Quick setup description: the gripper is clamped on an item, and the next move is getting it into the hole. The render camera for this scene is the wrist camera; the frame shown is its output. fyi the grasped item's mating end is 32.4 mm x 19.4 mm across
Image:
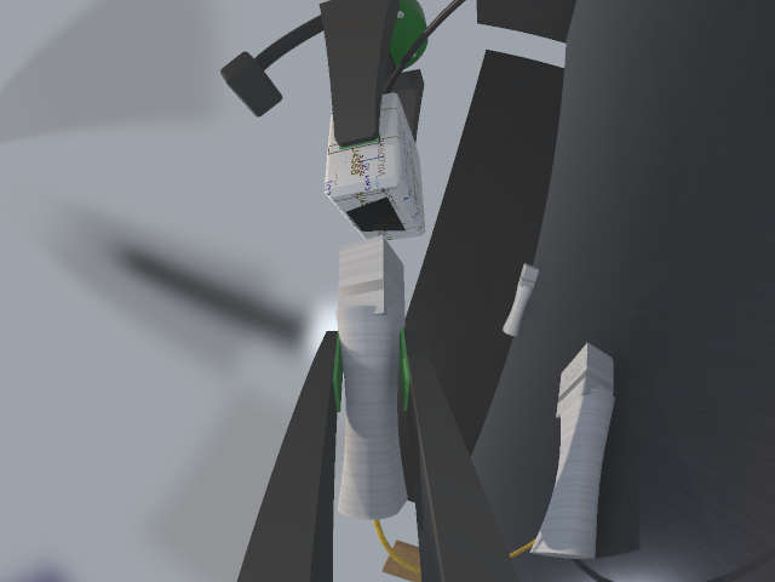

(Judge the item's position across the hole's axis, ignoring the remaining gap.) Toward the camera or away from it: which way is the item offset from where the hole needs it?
Toward
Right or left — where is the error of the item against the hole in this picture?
Left
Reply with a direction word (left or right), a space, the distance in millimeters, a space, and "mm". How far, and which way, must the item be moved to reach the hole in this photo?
right 2 mm
